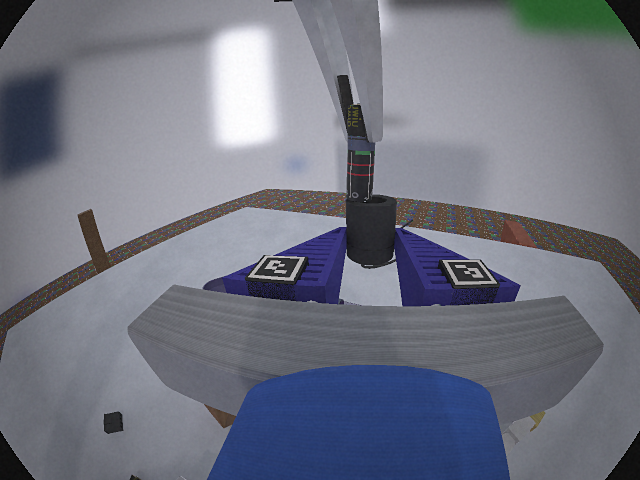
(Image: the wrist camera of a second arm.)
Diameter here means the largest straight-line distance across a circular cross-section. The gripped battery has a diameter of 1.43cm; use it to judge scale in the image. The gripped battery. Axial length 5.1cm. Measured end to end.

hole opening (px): (371, 199)
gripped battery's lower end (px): (359, 198)
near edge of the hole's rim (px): (371, 203)
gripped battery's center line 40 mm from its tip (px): (361, 124)
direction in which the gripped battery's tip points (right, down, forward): [0.01, 0.88, 0.48]
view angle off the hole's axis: 76°

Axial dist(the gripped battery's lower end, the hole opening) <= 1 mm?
yes
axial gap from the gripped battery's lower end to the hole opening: 1 mm
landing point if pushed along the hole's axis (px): (359, 199)
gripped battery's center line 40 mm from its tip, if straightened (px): (356, 124)

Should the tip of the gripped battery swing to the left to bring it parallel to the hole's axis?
no

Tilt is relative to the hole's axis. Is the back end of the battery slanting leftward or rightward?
It slants rightward.
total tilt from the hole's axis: 6°
